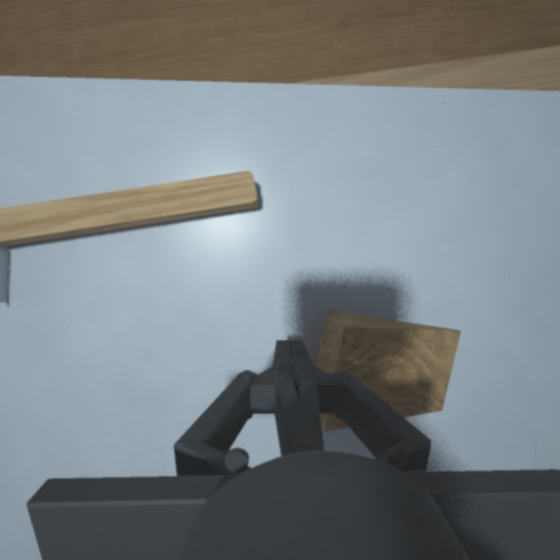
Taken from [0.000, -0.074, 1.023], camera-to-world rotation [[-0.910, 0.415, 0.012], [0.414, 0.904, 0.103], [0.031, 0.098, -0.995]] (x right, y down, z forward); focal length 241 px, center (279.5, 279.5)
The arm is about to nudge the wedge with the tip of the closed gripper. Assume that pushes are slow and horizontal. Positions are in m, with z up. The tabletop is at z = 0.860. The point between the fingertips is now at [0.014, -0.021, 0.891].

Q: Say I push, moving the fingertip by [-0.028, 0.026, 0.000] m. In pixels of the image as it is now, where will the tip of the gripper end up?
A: [351, 370]

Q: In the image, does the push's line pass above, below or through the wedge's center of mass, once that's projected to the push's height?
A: Through it

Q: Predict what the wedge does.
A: It slides along with almost no turn.

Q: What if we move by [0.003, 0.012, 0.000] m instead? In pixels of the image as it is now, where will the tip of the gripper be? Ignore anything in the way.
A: [293, 371]

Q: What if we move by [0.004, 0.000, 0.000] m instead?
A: [283, 353]
